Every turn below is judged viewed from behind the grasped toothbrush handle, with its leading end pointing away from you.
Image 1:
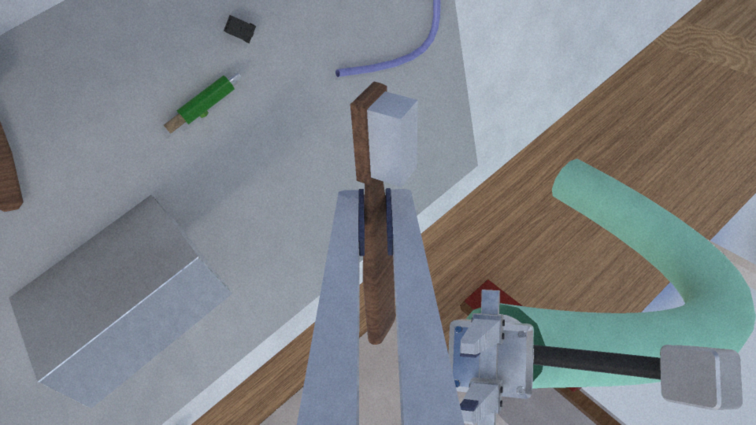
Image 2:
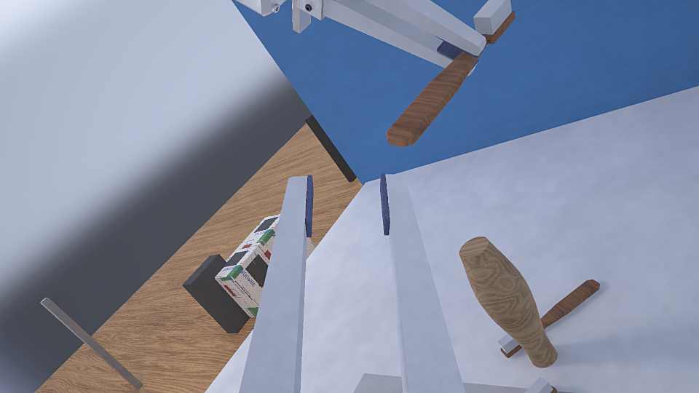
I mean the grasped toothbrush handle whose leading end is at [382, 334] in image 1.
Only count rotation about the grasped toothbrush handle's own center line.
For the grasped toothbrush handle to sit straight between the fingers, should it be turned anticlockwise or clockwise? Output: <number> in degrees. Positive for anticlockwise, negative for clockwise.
30
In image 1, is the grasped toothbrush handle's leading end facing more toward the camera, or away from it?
away
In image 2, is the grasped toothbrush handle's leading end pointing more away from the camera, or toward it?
toward
